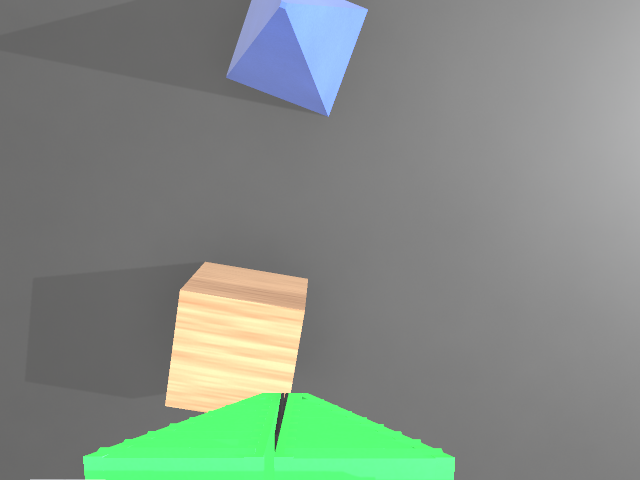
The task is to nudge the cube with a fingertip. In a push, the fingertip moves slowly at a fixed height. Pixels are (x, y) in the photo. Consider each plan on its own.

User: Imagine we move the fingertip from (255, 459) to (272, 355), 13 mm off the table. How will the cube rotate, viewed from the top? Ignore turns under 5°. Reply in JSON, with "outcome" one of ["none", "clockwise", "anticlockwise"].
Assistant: {"outcome": "anticlockwise"}

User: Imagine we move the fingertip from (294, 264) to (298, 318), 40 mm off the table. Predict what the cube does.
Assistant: It slides, and turns clockwise by about 20° (seen from above).

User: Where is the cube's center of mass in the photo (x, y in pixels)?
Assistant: (242, 337)
